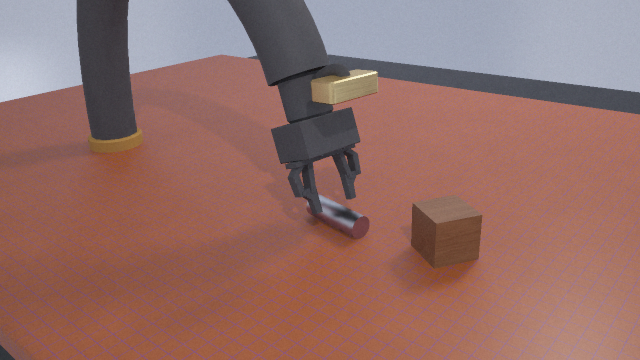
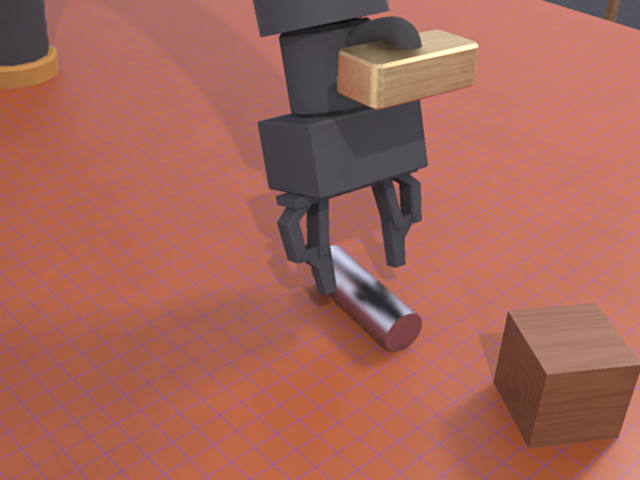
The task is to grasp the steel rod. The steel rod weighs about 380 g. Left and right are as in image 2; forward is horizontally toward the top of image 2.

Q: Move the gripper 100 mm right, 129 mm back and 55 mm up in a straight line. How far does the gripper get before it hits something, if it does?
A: All the way
